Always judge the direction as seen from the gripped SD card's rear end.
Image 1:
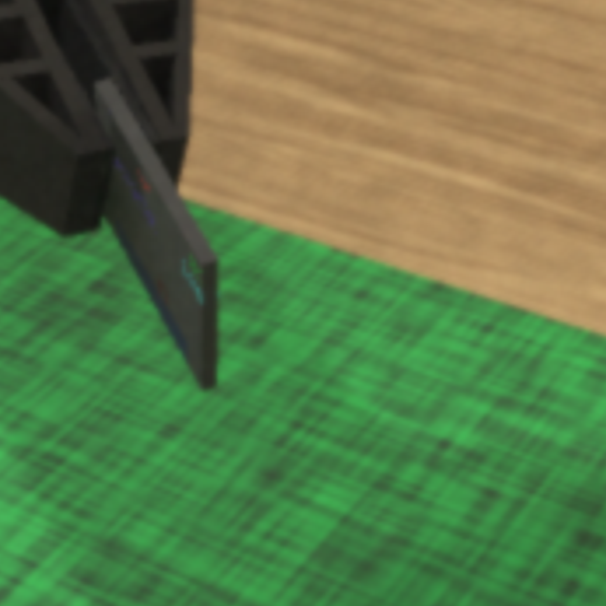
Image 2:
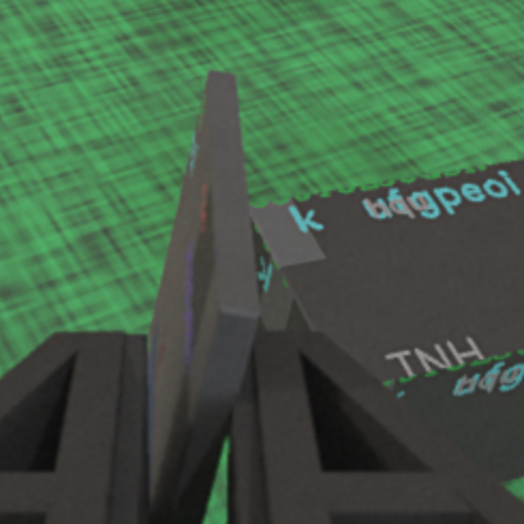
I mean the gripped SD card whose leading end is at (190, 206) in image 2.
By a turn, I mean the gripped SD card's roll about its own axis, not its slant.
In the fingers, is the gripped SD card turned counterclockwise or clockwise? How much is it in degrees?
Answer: clockwise, 12°
